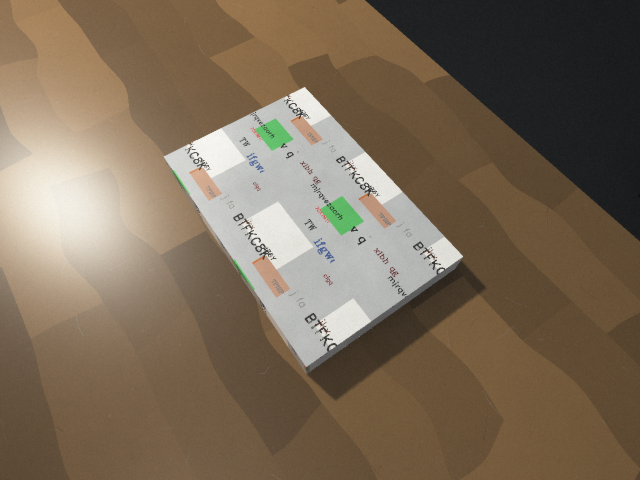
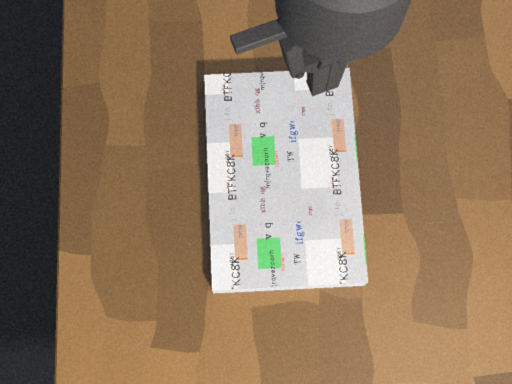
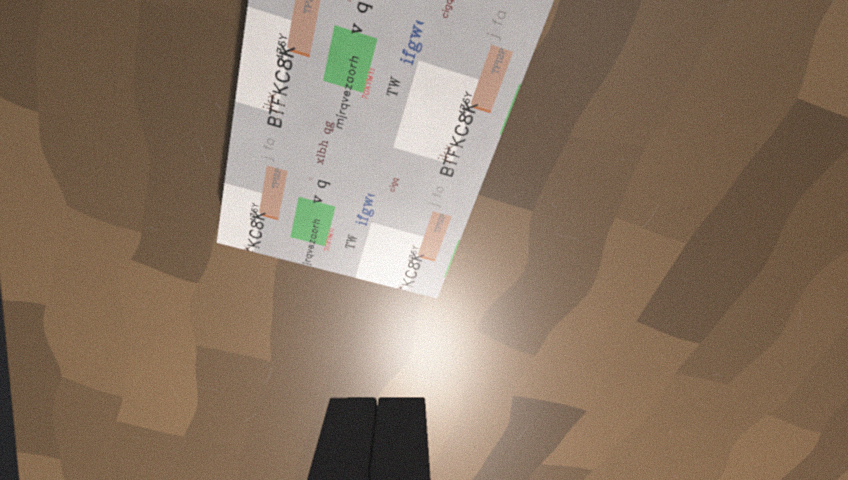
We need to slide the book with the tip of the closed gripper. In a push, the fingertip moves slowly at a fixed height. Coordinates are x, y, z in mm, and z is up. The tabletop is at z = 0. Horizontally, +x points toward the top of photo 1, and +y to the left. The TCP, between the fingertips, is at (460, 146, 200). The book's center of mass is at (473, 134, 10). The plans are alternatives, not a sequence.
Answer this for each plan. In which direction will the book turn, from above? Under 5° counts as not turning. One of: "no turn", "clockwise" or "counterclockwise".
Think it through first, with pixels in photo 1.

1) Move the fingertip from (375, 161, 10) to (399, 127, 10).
Center of mass: (305, 211)
Path: (259, 349) to (314, 312)
Looking along the push, its line passes 65 mm right of the center of mass.
Pushing on the right turns it counterclockwise.
Answer: counterclockwise

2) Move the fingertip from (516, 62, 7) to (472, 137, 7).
Center of mass: (305, 211)
Path: (401, 166) to (301, 215)
The line of the push goes through the center of mass.
That leaves almost no lever to turn it.
Answer: no turn

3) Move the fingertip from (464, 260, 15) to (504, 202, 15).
Center of mass: (305, 211)
Path: (121, 218) to (212, 171)
Looking along the push, its line passes 64 mm left of the center of mass.
Pushing on the left turns it clockwise.
Answer: clockwise

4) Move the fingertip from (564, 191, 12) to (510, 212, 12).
Center of mass: (305, 211)
Path: (235, 112) to (201, 166)
Looking along the push, its line passes 85 mm right of the center of mass.
Pushing on the right turns it counterclockwise.
Answer: counterclockwise

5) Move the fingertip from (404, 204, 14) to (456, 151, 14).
Center of mass: (305, 211)
Path: (191, 302) to (279, 230)
The line of the push goes through the center of mass.
That leaves almost no lever to turn it.
Answer: no turn

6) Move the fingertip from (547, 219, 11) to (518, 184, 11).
Center of mass: (305, 211)
Path: (198, 129) to (239, 159)
Looking along the push, its line passes 2 mm left of the center of mass.
That leaves almost no lever to turn it.
Answer: no turn
